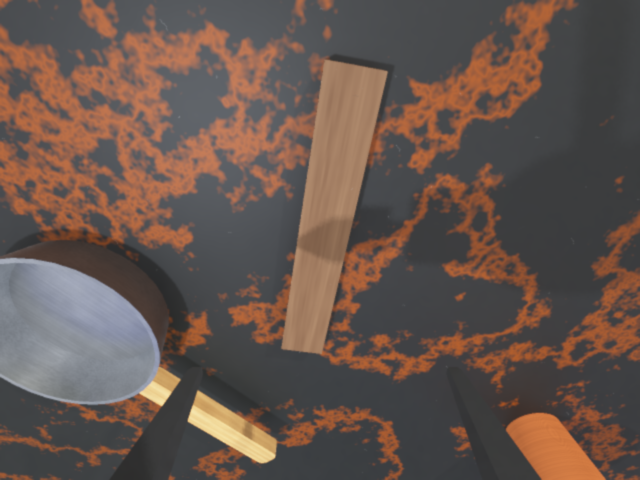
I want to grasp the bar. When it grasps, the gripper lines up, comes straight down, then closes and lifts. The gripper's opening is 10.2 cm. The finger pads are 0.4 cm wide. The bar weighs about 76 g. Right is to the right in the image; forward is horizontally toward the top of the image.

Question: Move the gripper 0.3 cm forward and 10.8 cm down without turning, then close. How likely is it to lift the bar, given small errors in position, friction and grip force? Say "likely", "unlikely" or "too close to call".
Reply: too close to call

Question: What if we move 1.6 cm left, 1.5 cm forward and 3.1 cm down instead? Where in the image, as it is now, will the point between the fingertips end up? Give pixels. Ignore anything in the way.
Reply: (290, 294)

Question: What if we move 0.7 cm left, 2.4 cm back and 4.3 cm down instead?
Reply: (311, 336)
